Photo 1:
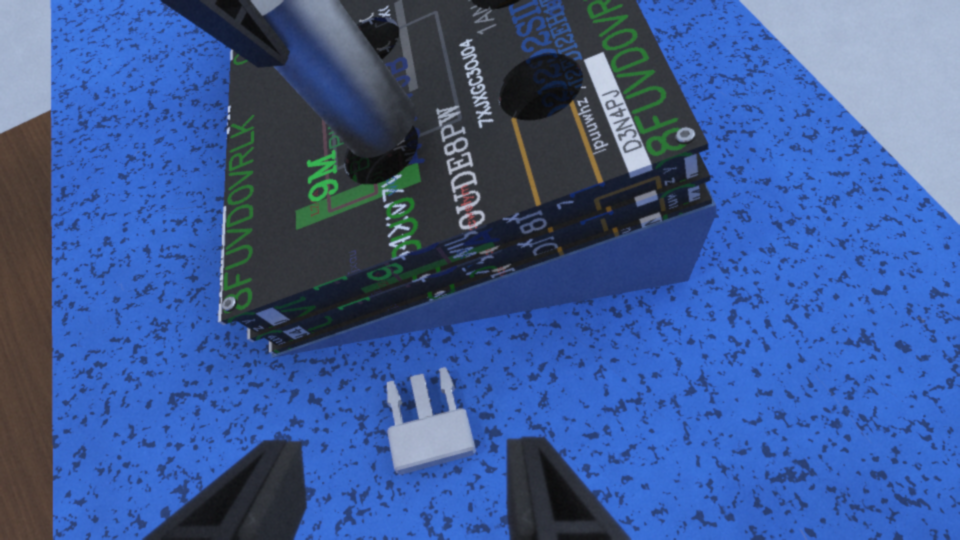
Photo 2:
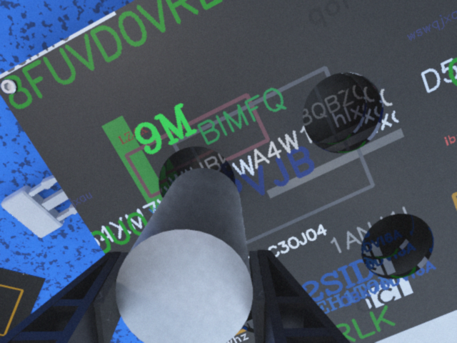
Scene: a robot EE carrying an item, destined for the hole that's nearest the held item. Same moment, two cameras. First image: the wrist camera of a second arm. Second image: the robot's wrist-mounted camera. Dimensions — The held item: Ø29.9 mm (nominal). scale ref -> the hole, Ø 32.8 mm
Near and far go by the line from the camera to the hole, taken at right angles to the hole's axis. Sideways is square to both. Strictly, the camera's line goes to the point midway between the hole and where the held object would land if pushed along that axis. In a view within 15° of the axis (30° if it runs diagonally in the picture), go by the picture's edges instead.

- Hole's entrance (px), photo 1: (380, 150)
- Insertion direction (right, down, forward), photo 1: [0.34, 0.45, 0.82]
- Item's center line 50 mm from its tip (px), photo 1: (298, 25)
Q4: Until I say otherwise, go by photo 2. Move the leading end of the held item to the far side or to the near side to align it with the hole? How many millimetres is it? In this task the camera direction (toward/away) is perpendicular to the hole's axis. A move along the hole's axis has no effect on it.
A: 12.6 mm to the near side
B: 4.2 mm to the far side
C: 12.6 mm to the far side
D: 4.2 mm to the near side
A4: D
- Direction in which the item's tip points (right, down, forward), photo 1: [0.41, 0.45, 0.79]
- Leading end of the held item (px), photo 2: (203, 204)
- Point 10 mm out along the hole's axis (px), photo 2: (195, 192)
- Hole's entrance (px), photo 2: (196, 184)
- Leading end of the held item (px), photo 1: (381, 125)
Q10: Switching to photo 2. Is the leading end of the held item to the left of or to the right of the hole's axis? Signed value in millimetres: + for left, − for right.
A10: -4.2
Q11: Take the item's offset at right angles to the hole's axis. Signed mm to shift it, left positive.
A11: 4.2 mm
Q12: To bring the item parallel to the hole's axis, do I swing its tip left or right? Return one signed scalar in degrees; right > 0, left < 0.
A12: -1
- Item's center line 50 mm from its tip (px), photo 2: (191, 261)
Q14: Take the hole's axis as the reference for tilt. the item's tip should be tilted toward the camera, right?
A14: yes
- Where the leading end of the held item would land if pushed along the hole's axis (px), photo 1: (393, 143)
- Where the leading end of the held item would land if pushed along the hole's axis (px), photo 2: (204, 195)
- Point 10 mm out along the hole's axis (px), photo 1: (368, 134)
